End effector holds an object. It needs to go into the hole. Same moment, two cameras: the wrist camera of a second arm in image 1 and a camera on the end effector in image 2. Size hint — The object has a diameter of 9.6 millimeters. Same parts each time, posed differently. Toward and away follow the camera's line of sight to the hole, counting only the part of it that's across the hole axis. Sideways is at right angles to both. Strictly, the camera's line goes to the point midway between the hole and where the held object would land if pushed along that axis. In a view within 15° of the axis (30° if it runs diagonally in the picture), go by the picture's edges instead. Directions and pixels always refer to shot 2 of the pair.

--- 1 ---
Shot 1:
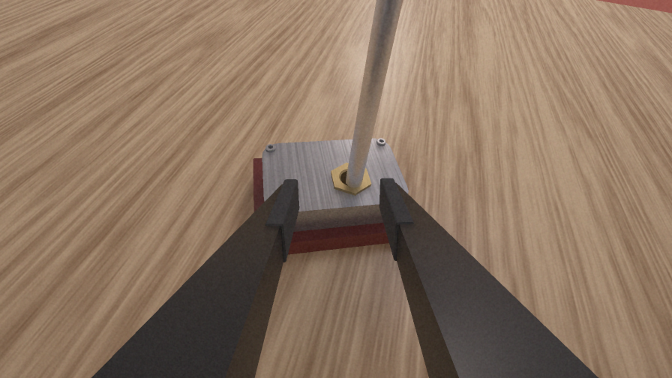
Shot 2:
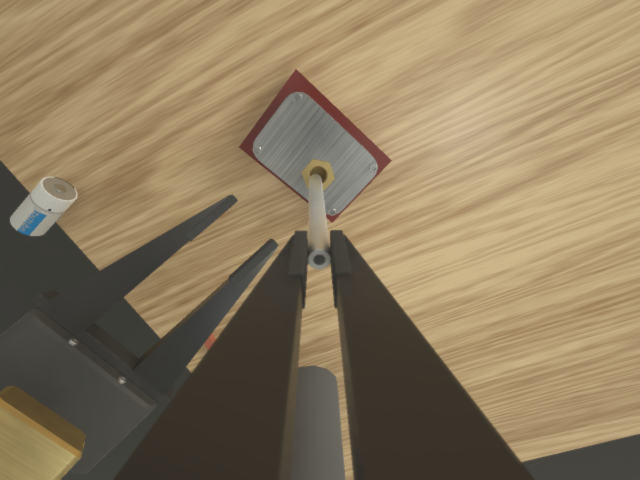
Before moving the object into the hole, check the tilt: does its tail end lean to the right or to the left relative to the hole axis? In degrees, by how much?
Right, 1 degree

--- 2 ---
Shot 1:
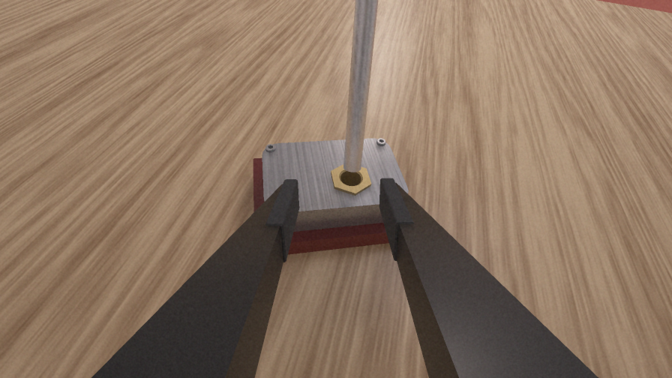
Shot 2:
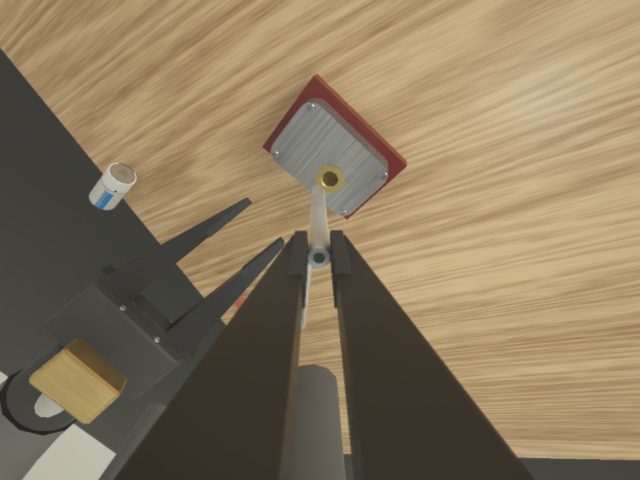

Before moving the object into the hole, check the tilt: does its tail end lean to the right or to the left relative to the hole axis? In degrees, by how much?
Right, 6 degrees

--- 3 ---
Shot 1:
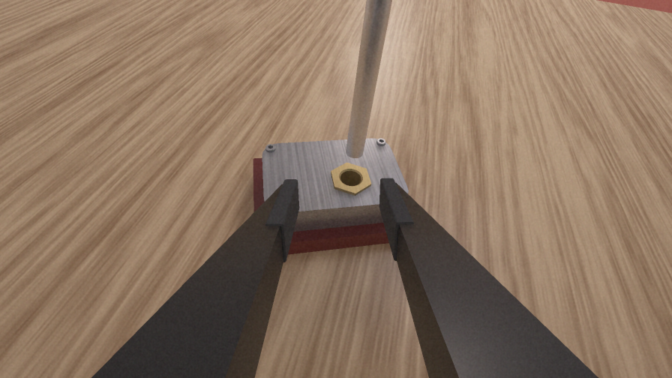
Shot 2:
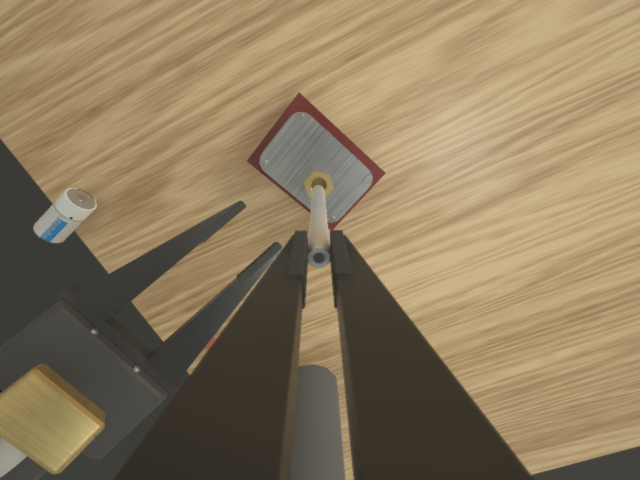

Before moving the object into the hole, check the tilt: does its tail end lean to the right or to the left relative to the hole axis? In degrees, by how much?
0 degrees
